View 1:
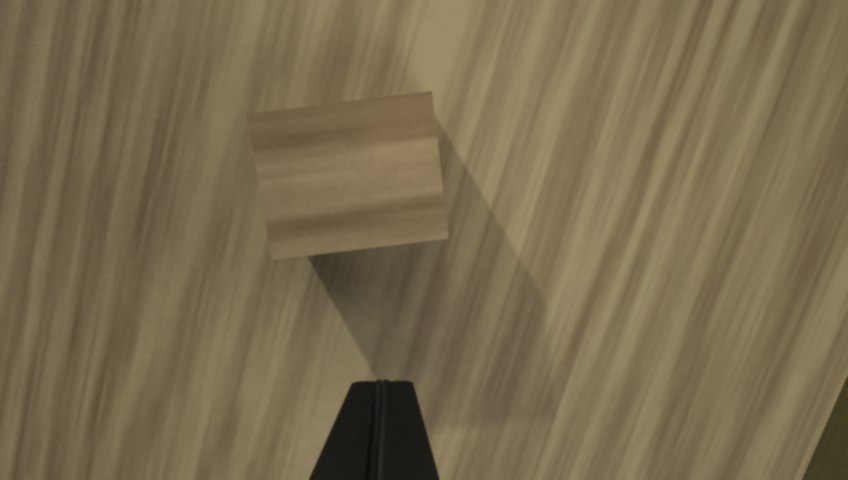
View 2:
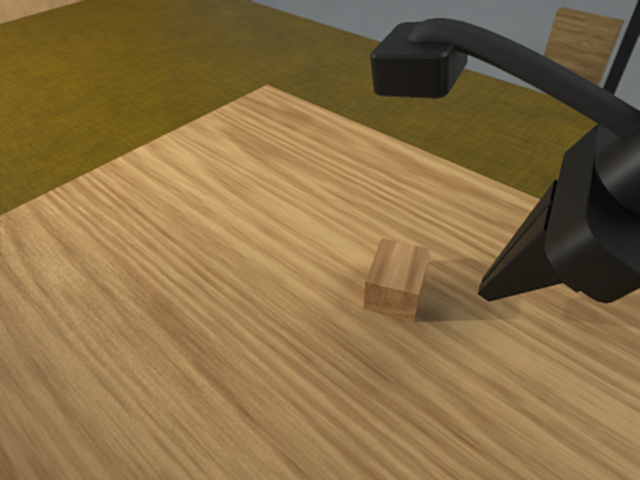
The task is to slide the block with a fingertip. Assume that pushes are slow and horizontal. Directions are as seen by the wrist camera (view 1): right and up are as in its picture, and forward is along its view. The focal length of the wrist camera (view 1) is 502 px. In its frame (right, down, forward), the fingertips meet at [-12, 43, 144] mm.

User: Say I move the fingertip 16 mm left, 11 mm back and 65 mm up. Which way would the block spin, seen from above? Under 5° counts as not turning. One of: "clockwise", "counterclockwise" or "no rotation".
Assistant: clockwise

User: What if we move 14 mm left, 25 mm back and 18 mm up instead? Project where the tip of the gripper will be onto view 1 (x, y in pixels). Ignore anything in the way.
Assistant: [316, 344]

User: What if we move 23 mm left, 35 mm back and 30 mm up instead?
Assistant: [265, 301]
